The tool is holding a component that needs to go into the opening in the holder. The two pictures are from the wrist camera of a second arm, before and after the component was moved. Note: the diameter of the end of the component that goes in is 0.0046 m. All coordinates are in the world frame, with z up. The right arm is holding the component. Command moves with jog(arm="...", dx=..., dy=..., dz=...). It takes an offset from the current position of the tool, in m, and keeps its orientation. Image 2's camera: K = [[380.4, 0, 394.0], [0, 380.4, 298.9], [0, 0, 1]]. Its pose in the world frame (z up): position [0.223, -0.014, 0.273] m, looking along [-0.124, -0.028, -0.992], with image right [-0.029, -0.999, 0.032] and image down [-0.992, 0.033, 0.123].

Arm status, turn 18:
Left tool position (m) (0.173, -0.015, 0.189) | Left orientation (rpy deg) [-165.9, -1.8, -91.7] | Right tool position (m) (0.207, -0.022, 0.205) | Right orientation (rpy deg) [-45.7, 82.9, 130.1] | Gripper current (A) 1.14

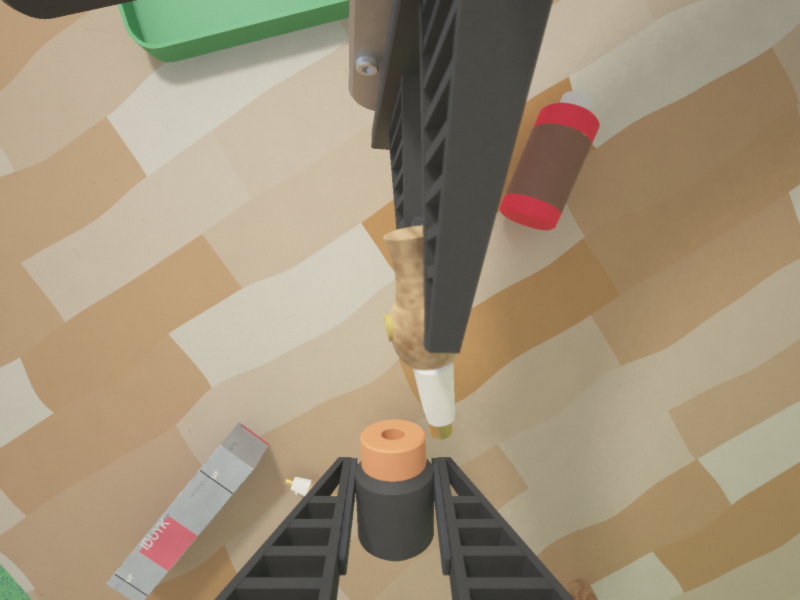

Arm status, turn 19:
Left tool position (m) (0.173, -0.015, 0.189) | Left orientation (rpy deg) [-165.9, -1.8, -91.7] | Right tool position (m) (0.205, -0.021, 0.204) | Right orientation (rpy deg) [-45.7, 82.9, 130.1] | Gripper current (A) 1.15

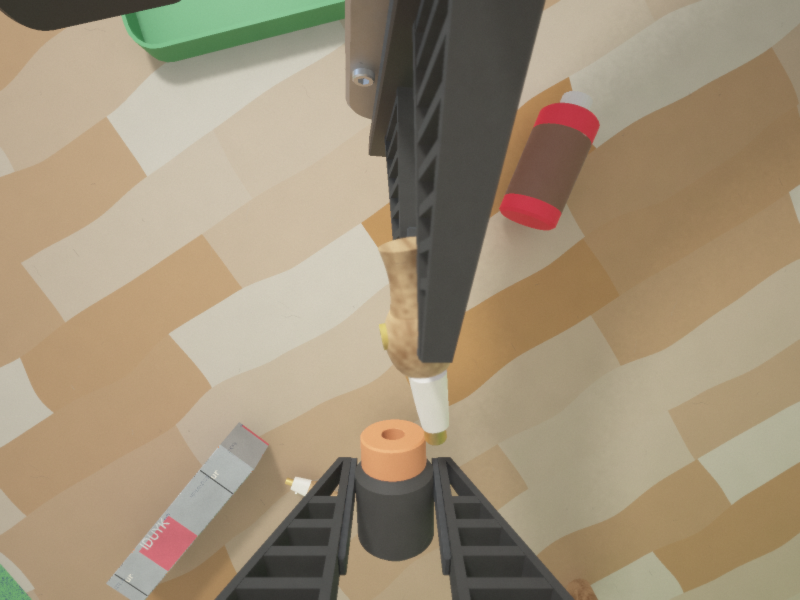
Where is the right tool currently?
(0.205, -0.021, 0.204)
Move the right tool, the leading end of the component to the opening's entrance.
jog(arm="right", dx=-0.001, dy=0.009, dz=-0.004)
